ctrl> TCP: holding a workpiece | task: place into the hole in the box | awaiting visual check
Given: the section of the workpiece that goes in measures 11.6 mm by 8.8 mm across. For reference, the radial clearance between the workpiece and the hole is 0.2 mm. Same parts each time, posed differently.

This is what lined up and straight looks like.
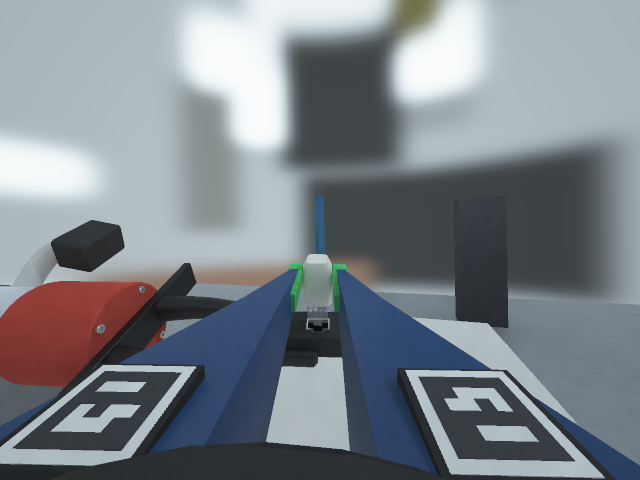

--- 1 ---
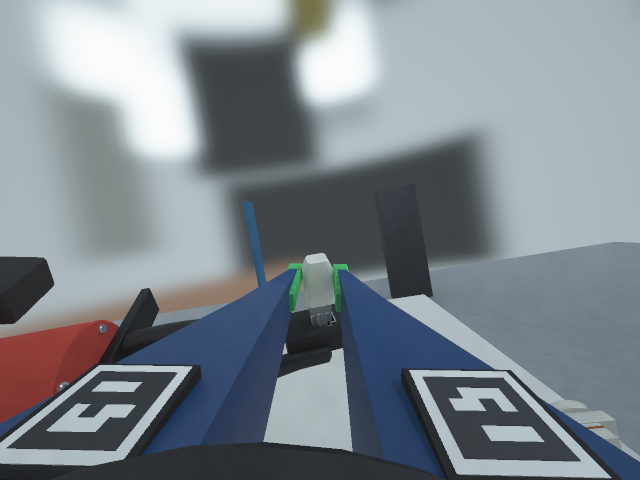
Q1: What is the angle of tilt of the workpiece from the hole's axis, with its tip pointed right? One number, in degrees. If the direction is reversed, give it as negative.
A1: +2
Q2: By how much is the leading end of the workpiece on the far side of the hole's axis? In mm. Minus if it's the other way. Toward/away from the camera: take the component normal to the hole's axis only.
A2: -0.8
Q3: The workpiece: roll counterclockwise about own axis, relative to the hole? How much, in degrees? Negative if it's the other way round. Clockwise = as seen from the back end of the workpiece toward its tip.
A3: -3
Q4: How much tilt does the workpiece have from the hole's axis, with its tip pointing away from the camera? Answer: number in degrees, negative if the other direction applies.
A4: -1
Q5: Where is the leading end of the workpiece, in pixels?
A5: (320, 319)
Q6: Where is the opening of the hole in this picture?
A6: (323, 318)
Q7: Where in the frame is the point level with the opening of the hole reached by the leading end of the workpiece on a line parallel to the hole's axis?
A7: (320, 319)

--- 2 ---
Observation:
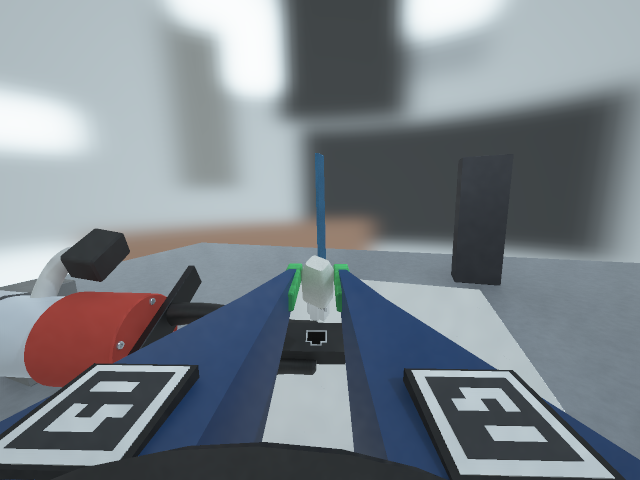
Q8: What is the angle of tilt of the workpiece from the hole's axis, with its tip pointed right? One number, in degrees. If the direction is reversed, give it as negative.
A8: 0
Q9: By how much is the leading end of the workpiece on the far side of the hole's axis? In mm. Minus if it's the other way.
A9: +1.0
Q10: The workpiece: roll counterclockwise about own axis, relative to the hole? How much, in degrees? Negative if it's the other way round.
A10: -29
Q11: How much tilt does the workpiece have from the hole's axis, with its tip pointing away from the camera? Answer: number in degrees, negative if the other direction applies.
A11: 0
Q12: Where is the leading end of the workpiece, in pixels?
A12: (318, 313)
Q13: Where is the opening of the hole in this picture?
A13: (316, 336)
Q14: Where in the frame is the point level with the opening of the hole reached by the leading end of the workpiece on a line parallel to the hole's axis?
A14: (318, 334)

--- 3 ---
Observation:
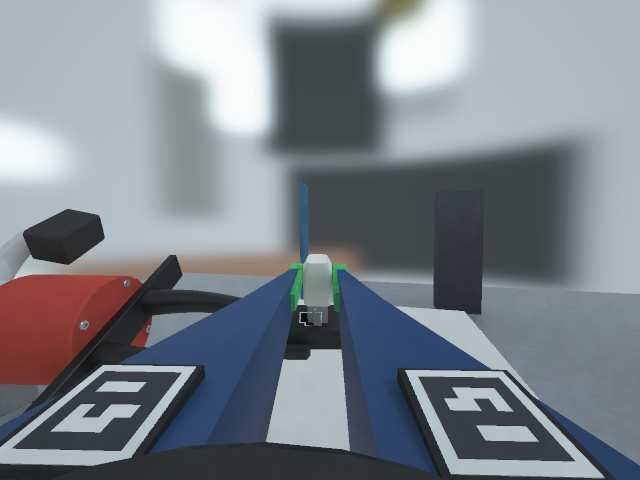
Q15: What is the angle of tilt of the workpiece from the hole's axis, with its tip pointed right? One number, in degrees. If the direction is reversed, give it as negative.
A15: +2
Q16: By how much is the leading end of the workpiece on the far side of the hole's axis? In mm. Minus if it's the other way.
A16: -2.9
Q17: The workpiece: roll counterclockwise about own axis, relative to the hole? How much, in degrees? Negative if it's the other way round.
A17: -3
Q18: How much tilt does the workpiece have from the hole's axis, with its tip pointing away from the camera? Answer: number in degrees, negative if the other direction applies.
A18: -2
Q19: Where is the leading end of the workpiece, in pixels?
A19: (318, 318)
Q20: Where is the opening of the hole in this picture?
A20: (310, 317)
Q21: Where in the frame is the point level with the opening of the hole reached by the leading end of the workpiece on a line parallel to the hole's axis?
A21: (317, 321)

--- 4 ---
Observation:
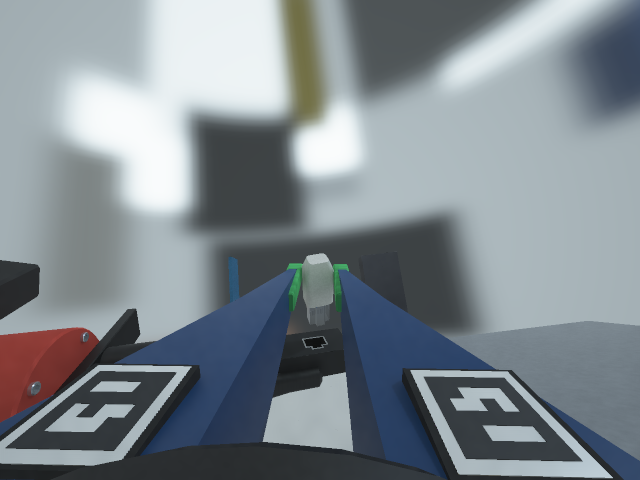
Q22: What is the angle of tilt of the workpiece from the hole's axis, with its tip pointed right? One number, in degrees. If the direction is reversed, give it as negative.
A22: +3
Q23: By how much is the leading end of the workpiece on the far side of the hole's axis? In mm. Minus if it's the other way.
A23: +2.9
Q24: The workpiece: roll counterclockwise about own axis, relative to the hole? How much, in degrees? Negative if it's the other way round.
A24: 0
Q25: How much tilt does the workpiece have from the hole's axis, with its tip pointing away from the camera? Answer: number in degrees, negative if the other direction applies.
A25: +15
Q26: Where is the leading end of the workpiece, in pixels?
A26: (318, 318)
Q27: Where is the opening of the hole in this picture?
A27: (314, 341)
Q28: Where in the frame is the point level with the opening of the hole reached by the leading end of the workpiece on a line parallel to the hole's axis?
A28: (316, 338)

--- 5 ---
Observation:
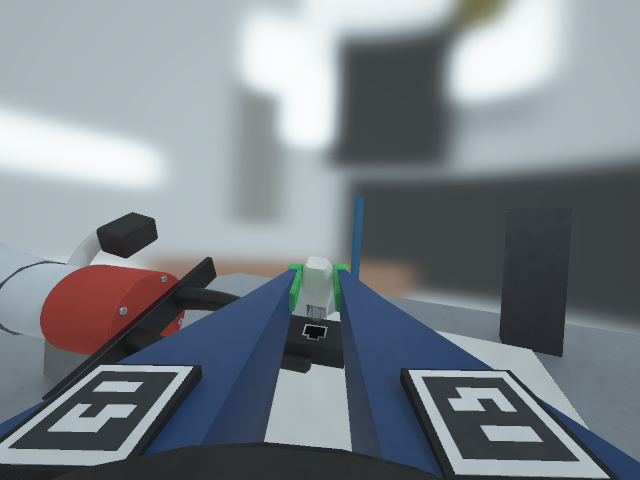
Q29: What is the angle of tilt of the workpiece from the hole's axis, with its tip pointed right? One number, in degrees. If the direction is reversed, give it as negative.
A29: 0
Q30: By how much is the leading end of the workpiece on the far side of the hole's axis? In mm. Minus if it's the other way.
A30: +6.0
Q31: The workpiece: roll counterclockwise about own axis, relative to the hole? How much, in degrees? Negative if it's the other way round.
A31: -2
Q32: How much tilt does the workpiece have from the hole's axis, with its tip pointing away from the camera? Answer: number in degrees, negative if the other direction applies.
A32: +9
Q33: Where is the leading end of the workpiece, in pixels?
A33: (317, 314)
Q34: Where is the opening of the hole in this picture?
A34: (314, 330)
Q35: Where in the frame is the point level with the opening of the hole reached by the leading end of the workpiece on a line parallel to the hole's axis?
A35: (318, 323)

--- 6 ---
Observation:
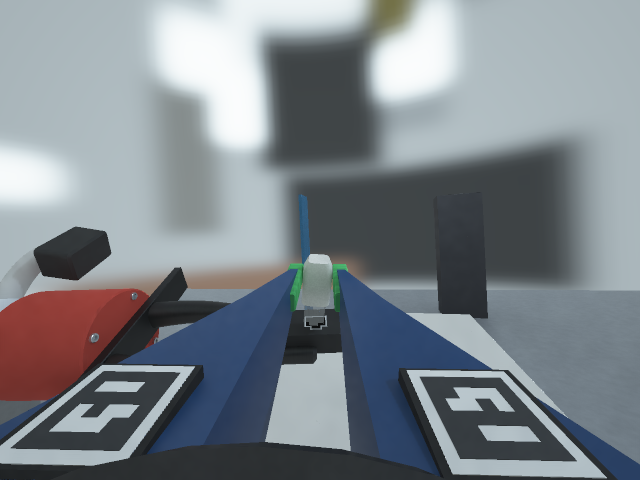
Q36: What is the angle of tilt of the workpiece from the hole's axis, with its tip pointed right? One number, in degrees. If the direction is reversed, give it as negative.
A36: -5
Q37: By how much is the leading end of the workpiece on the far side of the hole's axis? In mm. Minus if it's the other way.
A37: -3.5
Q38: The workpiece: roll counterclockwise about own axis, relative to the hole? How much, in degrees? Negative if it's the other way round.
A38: -4
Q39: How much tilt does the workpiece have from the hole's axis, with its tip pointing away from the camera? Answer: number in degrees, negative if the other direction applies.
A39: 0
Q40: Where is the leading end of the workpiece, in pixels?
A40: (313, 318)
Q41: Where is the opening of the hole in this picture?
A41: (315, 321)
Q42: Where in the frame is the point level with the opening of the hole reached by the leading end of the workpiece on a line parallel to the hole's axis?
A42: (313, 325)

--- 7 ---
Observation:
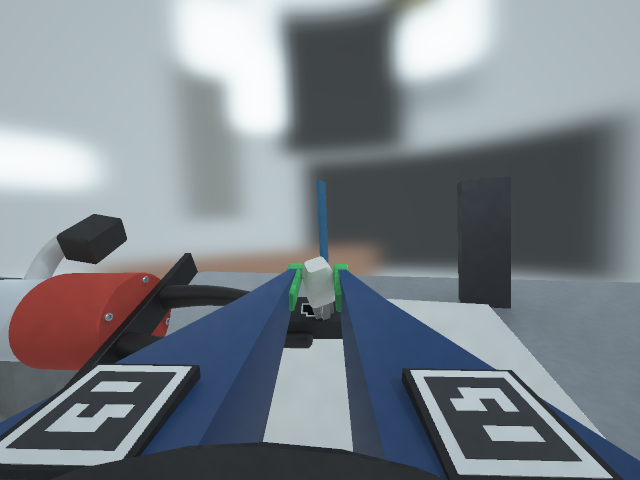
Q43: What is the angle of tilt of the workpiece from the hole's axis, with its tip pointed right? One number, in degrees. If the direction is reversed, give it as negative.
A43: +5
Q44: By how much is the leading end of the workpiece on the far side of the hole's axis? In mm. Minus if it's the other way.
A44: -4.8
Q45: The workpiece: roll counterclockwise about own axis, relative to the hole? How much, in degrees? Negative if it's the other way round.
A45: +21
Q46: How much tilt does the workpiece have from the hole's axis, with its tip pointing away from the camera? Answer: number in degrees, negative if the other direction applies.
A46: +9
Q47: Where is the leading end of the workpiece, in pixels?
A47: (323, 312)
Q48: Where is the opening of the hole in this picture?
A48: (312, 308)
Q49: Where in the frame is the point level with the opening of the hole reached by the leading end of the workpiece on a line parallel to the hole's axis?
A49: (323, 313)
